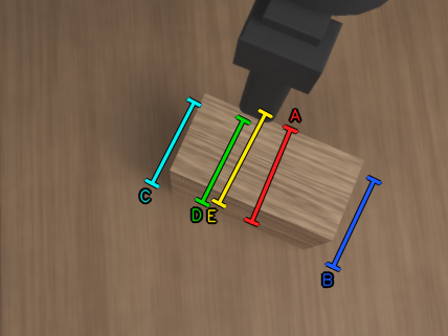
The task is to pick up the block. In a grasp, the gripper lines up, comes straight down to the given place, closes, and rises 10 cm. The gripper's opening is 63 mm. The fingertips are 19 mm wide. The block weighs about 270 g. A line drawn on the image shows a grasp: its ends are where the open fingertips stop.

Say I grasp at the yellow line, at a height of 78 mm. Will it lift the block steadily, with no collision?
No.
